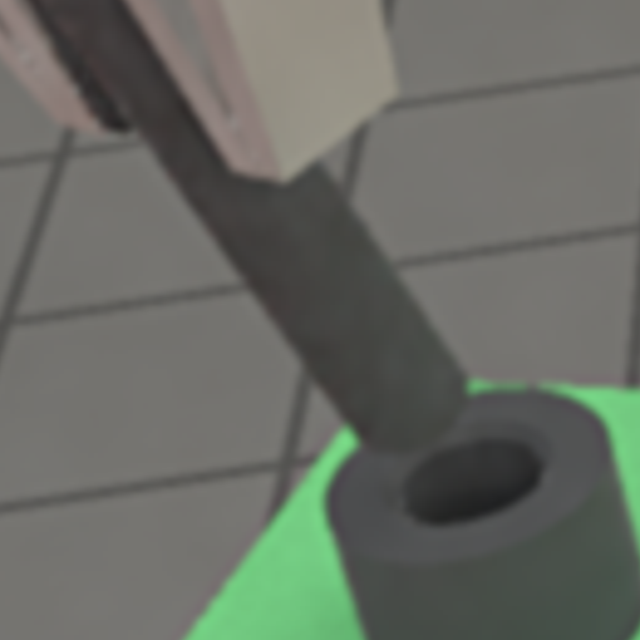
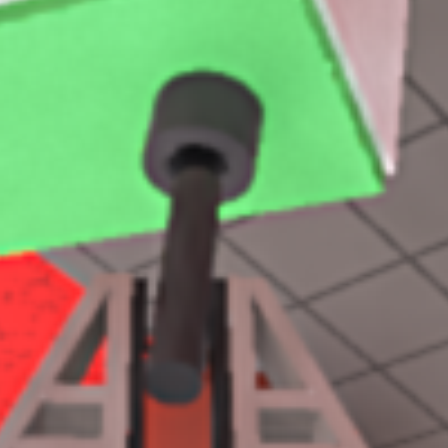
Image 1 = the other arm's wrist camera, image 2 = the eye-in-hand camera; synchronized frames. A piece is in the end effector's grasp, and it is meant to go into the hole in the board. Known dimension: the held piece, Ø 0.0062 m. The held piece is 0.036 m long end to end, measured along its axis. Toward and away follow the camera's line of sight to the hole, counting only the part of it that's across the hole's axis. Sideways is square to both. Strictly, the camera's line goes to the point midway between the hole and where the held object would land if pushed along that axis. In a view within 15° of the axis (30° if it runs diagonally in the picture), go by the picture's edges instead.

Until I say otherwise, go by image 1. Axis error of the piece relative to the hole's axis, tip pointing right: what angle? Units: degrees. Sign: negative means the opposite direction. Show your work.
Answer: Tip at (413, 409)
10 mm back along its center line: (318, 272)
If it were straight, that would be at (364, 244)
The difference has a component of 52.1 px left
At about 21.7 px/mm, that's 52.1 / 21.7 = 2.4 mm
Its rear end leans asin(2.4 / 10) = 14° that way, so its tip points right
Answer: 14

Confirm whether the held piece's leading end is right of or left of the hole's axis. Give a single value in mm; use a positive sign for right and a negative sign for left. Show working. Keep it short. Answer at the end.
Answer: Tip at (413, 409), hole at (468, 472)
Gap along the axis ≈ 5.0 mm
Pushed straight in, it lands at (436, 487)
Its miss has a component of 35.1 px left
Scale that way ≈ 20.64 px/mm
Offset = 35.1 / 20.64 = 1.7 mm
Answer: -1.7
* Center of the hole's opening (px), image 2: (198, 168)
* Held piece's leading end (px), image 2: (196, 189)
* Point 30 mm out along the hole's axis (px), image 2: (161, 363)
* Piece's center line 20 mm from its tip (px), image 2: (184, 289)
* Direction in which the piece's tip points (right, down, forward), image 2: [0.10, -0.65, 0.75]
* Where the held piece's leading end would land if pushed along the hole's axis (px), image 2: (202, 159)
